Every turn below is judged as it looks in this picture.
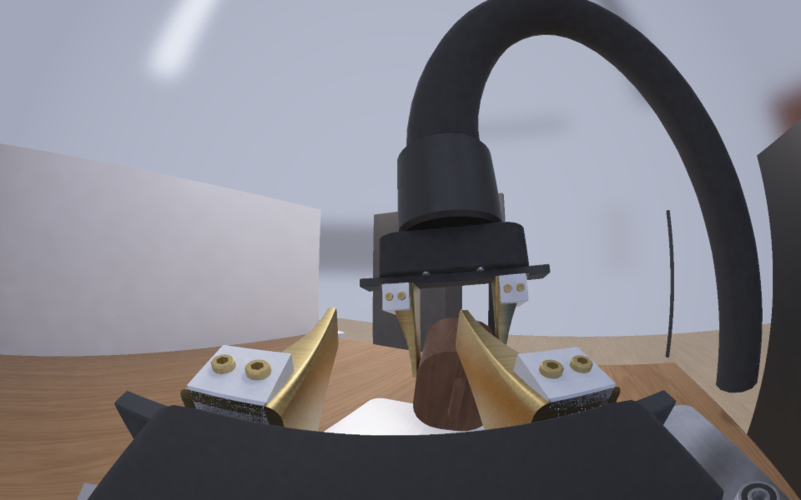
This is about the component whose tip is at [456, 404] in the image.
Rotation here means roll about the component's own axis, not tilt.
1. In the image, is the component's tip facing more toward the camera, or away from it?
Toward

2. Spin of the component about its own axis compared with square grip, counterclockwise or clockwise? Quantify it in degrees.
Clockwise, 11°

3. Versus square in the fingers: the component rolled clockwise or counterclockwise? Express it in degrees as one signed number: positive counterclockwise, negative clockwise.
-11
